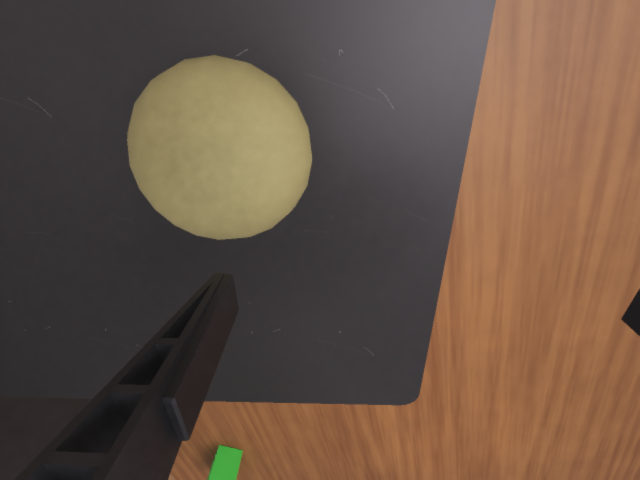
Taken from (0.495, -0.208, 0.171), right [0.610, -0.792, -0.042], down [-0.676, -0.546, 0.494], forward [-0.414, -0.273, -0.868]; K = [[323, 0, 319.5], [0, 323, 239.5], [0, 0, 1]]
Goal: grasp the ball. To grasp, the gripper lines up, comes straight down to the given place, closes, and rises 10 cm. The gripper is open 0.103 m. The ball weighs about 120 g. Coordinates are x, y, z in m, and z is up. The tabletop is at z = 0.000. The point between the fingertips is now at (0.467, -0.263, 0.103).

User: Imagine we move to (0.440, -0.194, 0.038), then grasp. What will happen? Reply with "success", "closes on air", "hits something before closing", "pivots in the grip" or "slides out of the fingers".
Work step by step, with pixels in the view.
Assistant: Open fingertips: (104, 153) and (349, 154)
Their height above the table: 0.038 m
Way in: clear.
The fingers overlap it by 0.034 m from their tips.
Width at the pads: 0.071 m
Once gripped, the pads press on it about 10° from head-on.
Weight: about 120 g
Center of mass: (226, 154), 0.001 m horizontally from the middle of where it's gripped
The pads can hold that.
Answer: success

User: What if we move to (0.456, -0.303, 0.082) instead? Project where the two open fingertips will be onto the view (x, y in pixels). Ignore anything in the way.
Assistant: (328, 327) and (614, 334)
